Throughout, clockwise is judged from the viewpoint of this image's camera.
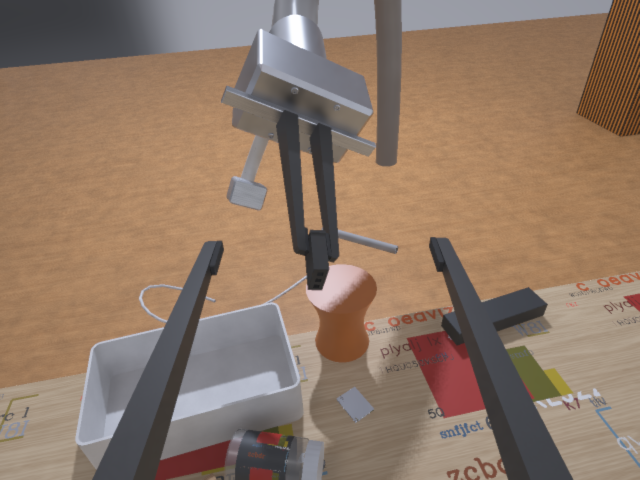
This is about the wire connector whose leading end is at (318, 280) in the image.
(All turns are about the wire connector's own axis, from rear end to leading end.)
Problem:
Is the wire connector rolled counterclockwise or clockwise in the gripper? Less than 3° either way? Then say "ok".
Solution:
counterclockwise
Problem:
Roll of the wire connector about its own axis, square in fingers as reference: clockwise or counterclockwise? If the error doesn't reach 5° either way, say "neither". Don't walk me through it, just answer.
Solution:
counterclockwise
